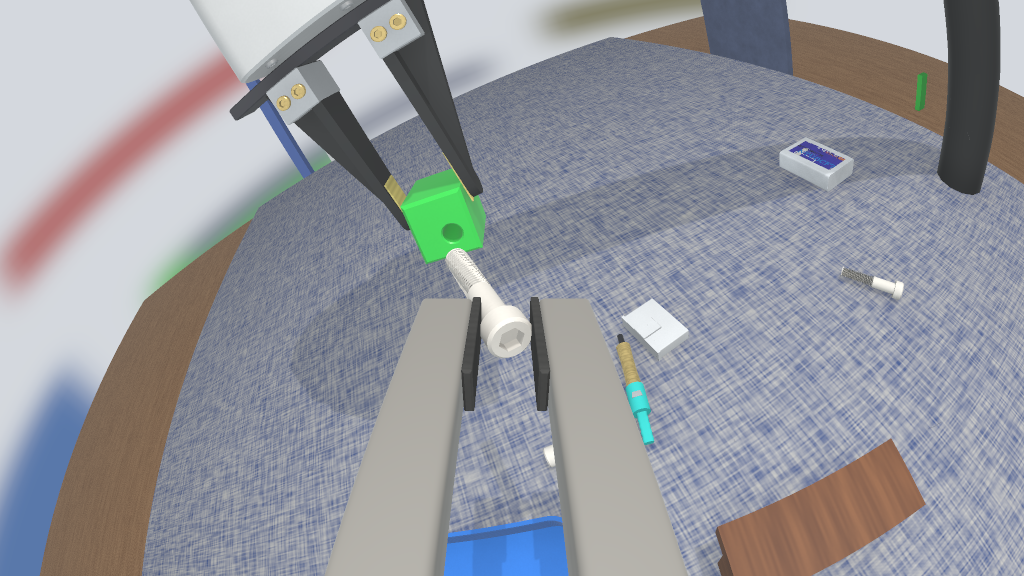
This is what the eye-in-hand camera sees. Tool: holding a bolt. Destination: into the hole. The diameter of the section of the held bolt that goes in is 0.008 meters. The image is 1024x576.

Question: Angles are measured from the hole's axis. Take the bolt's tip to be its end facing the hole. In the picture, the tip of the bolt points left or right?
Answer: left
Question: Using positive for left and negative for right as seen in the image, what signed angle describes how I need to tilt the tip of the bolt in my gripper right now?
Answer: -20°
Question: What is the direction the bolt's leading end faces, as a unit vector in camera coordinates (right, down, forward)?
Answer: [-0.38, -0.46, 0.80]
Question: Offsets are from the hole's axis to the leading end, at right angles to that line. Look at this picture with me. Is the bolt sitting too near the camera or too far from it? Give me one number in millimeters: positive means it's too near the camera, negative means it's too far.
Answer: +4.9 mm
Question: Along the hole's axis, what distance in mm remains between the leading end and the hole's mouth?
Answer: 28.5 mm
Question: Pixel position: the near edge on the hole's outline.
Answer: [454, 224]
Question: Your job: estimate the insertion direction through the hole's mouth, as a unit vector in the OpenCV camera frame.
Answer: [-0.01, -0.53, 0.85]
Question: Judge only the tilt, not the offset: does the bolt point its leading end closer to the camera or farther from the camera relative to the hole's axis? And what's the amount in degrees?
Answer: 8° farther
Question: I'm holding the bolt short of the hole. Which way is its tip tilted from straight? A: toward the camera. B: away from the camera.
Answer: B
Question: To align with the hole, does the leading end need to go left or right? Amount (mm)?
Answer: 3.5 mm left
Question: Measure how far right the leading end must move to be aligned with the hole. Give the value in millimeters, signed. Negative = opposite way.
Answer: -3.5
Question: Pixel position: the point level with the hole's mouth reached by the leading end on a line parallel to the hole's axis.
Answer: [463, 224]
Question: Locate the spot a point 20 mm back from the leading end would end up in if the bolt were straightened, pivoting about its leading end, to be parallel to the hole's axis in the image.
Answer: [449, 289]
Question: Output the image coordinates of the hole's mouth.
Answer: [452, 233]
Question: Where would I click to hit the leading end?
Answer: [456, 258]
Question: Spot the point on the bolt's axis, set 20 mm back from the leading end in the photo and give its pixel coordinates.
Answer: [474, 285]
